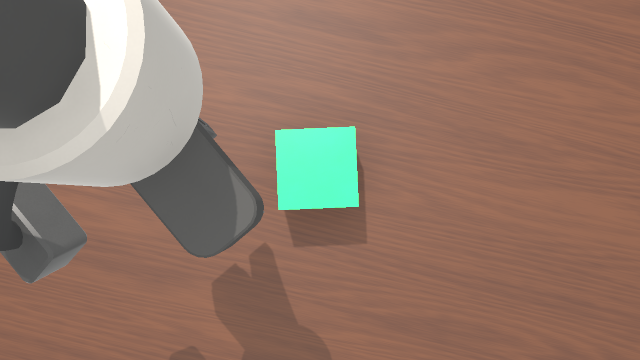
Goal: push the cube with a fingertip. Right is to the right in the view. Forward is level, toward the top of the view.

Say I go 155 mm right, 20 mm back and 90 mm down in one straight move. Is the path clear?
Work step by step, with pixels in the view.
Path of the gripper's tip: (202, 139) to (420, 176)
Height above the table: 159 mm to 69 mm
Nothing is in the way.
Answer: Yes.
